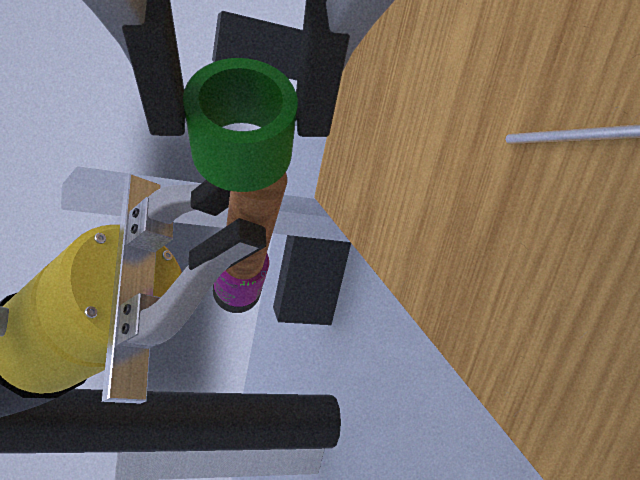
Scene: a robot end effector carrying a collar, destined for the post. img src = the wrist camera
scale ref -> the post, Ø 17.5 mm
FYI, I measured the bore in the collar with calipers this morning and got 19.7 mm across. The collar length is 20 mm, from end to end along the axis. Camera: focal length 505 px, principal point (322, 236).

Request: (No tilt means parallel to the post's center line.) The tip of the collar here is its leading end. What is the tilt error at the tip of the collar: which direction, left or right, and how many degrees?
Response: Right, 5.7°
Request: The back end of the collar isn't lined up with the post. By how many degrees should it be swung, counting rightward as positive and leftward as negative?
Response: +5.7°
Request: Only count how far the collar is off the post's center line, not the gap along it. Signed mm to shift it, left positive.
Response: -6.3 mm
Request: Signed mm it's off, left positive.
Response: 6.3 mm
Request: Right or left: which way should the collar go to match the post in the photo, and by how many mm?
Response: Right, 6.3 mm
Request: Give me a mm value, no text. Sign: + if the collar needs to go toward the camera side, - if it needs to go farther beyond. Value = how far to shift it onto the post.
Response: -8.5
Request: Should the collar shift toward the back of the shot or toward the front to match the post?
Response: Toward the back
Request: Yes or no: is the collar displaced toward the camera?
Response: Yes
